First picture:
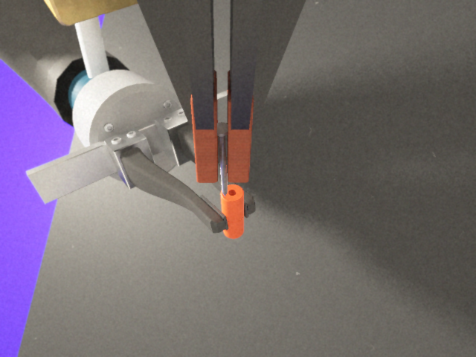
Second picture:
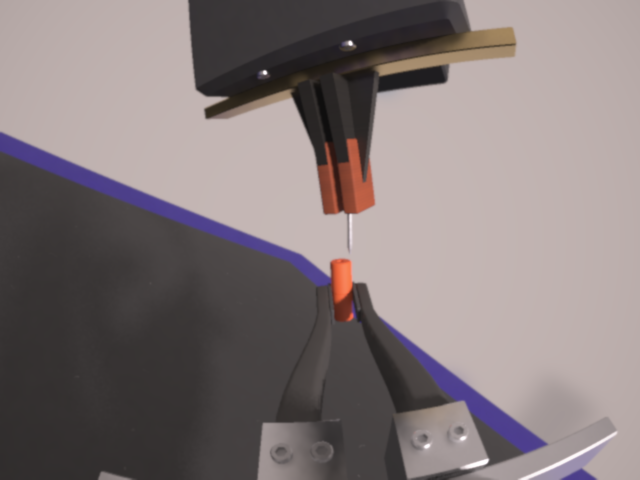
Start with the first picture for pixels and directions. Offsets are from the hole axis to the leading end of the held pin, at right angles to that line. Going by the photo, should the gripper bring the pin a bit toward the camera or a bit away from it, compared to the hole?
A bit away from the camera, 3.1 mm.
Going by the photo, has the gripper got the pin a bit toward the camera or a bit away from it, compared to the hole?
A bit toward the camera, 3.1 mm.
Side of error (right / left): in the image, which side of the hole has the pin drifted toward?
Left
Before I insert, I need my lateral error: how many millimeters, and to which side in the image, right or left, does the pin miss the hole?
2.5 mm, left
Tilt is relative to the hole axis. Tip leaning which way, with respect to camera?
Away from the camera.
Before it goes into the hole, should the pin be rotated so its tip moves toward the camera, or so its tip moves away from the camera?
It should be rotated so its tip moves toward the camera.
